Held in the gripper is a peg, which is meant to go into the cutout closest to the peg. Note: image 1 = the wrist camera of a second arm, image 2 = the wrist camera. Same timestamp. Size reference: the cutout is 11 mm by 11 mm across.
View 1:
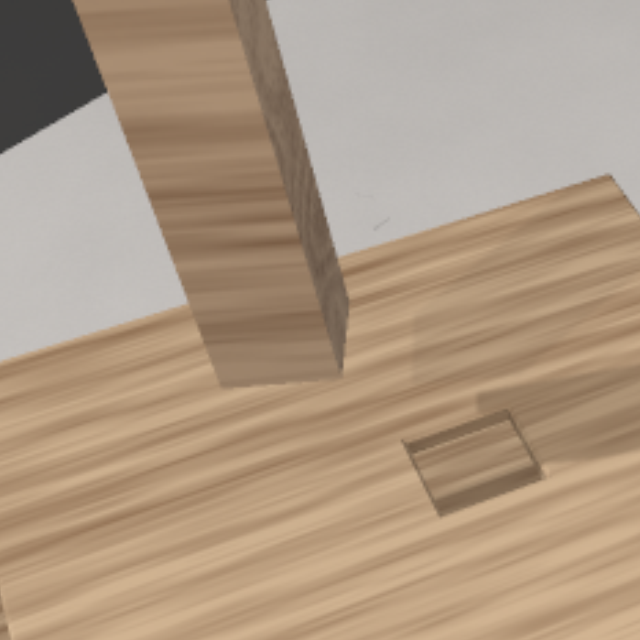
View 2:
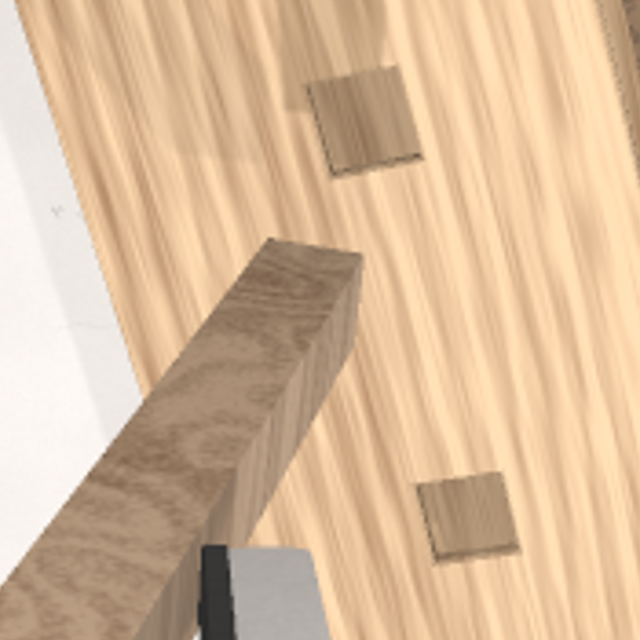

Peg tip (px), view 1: x=287, y=344
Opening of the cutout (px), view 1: x=475, y=457
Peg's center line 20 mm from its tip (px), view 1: x=228, y=164
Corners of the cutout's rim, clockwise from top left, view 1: x=405, y=440, x=506, y=405, x=546, y=474, x=442, y=513
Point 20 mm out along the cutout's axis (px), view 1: x=444, y=309
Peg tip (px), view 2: x=311, y=291
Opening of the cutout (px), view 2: x=362, y=122
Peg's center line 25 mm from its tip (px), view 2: x=252, y=383
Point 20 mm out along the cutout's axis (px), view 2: x=328, y=172
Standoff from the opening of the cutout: 0.0160 m
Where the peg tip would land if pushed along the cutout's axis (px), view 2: x=339, y=243
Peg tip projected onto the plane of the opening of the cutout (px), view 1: x=325, y=460
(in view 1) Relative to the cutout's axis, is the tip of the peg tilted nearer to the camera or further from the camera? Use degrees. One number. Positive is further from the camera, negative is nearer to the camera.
-1
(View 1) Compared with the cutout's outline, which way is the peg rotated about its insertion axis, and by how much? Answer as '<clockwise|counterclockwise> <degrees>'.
clockwise 21
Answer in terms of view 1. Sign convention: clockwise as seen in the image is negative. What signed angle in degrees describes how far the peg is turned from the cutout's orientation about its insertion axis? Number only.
-21
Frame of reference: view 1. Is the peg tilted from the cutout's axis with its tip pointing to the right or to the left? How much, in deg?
0 degrees
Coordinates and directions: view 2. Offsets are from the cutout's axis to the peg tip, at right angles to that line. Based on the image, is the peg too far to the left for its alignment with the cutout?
Yes
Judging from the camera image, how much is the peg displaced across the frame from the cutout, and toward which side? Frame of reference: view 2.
1.9 mm toward the left
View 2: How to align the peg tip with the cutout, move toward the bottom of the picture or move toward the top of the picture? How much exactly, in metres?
Up, 0.0150 m
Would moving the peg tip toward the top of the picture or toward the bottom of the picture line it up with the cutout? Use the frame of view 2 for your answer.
Up
